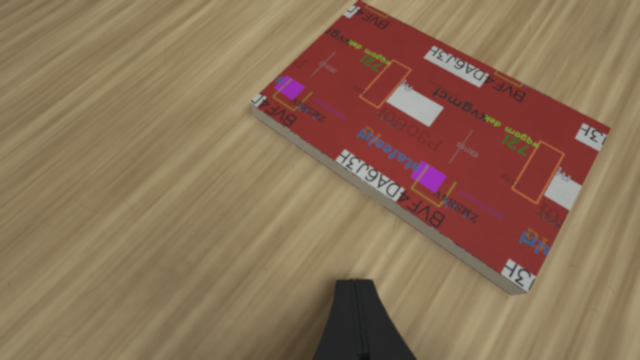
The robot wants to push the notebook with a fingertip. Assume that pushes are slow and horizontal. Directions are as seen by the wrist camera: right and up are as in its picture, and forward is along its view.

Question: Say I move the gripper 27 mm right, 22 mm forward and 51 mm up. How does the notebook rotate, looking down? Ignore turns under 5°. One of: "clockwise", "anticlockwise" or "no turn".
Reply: no turn
